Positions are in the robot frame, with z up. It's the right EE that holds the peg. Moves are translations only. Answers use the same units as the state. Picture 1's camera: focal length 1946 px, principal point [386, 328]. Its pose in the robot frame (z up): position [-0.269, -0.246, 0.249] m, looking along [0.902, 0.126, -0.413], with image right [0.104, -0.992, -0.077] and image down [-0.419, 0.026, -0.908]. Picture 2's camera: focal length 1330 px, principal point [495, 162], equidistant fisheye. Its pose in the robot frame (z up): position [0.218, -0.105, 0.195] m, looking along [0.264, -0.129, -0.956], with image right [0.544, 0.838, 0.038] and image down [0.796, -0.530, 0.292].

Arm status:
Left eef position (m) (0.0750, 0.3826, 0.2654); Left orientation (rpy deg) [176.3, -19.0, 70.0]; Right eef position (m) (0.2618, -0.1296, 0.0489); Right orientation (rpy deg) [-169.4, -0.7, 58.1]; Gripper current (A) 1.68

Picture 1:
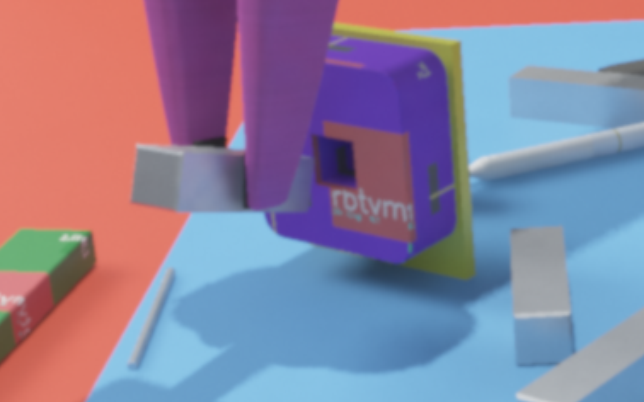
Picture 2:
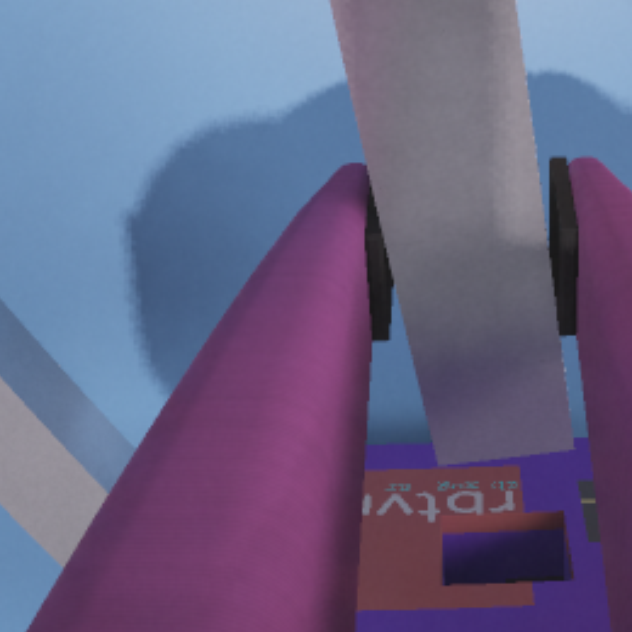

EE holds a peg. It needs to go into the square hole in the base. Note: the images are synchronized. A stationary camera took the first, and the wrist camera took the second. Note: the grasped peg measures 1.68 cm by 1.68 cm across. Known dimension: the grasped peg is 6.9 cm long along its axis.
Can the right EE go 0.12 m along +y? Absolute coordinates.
(0.2618, -0.0096, 0.0489)
